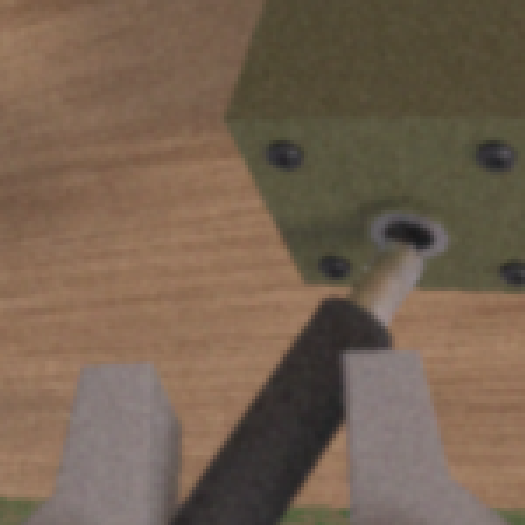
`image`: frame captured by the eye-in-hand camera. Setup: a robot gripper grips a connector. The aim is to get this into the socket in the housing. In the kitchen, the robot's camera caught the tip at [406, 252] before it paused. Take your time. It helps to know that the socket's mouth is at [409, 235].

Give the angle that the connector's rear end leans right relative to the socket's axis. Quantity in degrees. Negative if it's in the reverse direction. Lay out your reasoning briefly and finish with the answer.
Tip at [406, 252]
30 mm back along its center line: [262, 465]
If it were straight, that would be at [359, 502]
The difference has a component of 102.0 px left
At about 9.88 px/mm, that's 102.0 / 9.88 = 10.3 mm
Its rear end leans asin(10.3 / 30) = 20° that way, so its tip points right
Answer: -20
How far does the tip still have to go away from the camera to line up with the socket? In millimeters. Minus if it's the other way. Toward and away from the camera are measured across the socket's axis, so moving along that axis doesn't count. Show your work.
Tip at [406, 252], socket at [409, 235]
Gap along the axis ≈ 2.2 mm
Pushed straight in, it lands at [409, 236]
Its miss has a component of 0.3 px away from the camera
Scale that way ≈ 4.78 px/mm
Offset = 0.3 / 4.78 = 0.1 mm
Answer: -0.1
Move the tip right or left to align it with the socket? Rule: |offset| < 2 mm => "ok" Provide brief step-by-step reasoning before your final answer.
Tip at [406, 252], socket at [409, 235]
Gap along the axis ≈ 2.2 mm
Pushed straight in, it lands at [409, 236]
Its miss has a component of 0.3 px right
Scale that way ≈ 8.78 px/mm
Offset = 0.3 / 8.78 = 0.0 mm
Answer: ok
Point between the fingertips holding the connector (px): [256, 392]
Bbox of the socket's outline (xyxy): [383, 220, 435, 250]
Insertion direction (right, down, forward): [0.15, -0.89, 0.42]
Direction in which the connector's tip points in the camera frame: [0.48, -0.77, 0.42]
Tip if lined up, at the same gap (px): [406, 251]
